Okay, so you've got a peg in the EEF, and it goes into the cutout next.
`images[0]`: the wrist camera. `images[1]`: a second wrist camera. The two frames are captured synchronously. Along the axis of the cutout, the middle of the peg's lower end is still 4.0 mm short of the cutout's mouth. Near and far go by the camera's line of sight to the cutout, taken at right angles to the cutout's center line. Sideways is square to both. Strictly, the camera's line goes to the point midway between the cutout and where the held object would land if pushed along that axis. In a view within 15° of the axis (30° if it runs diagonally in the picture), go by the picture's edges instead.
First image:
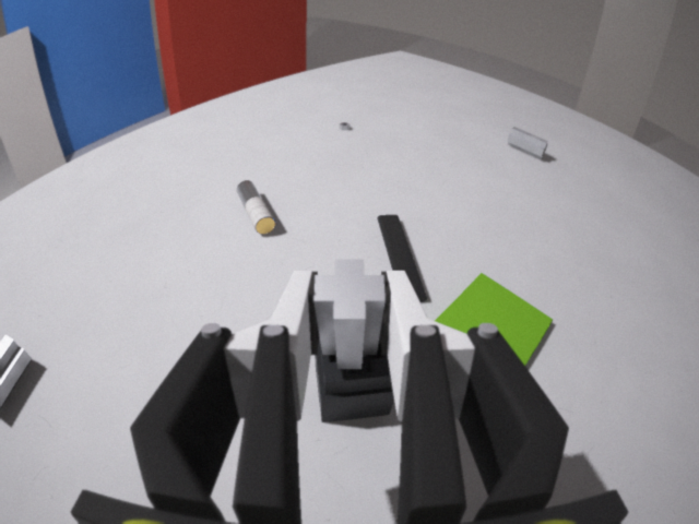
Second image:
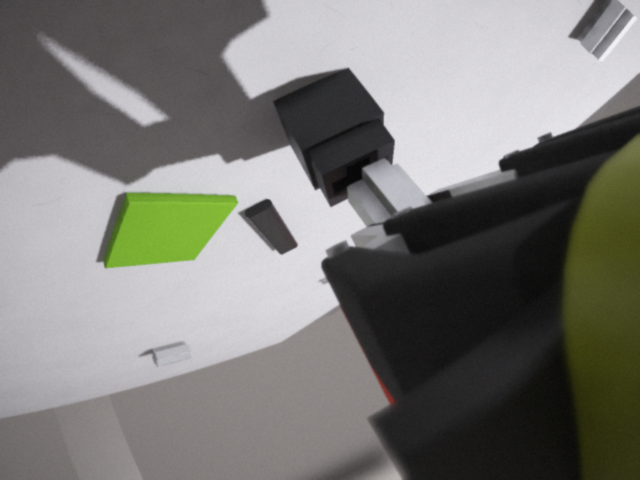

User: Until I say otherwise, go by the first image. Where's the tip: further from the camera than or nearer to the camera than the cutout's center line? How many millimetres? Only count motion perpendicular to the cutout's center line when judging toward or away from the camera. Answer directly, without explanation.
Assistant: 0.6 mm nearer
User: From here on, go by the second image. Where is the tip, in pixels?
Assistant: (372, 182)
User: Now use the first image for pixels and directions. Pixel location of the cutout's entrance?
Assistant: (355, 349)
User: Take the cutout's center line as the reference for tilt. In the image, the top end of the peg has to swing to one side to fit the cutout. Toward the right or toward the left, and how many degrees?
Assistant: Toward the right, 2°
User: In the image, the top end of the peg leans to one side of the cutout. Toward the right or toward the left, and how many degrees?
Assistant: Toward the left, 2°
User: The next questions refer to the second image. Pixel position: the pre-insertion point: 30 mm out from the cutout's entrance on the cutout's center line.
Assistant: (403, 249)
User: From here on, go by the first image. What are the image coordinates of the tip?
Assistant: (349, 344)
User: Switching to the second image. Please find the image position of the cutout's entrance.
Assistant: (360, 176)
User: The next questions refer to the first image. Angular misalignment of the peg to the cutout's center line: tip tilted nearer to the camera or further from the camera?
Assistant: further
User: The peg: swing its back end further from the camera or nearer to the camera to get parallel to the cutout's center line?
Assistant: further
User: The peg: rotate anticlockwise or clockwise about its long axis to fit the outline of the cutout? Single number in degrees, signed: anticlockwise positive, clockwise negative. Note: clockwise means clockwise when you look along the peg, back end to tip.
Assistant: 8
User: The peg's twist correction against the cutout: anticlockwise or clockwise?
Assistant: The twist correction is anticlockwise.
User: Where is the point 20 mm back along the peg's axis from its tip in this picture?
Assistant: (349, 320)
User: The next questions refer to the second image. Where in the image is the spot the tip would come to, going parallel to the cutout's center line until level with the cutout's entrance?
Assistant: (367, 173)
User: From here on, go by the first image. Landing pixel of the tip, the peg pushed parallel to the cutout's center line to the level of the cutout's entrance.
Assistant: (348, 349)
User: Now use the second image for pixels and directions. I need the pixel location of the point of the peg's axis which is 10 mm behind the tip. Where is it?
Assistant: (388, 202)
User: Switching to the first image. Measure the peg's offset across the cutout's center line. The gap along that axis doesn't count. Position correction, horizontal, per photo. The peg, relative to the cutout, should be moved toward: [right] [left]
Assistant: Right
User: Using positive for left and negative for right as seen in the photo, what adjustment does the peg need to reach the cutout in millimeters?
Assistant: -2.7 mm
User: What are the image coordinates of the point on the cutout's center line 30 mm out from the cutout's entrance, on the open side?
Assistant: (361, 300)
